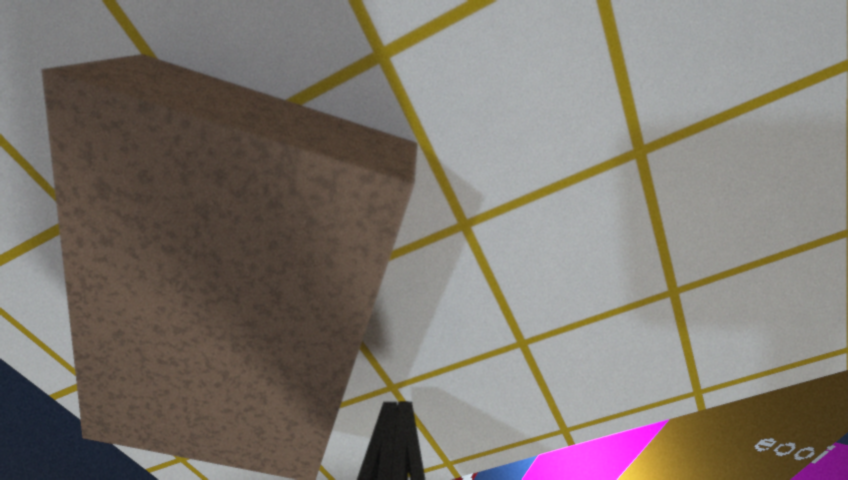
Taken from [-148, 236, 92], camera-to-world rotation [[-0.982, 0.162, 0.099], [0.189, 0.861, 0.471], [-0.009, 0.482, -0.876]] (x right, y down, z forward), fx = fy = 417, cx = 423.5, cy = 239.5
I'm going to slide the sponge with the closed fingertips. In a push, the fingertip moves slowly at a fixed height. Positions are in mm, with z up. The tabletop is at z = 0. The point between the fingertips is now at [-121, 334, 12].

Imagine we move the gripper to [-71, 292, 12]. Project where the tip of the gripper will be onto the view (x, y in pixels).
[166, 330]

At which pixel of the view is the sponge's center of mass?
[240, 298]

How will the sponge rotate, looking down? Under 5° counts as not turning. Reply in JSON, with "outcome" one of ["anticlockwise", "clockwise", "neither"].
{"outcome": "clockwise"}
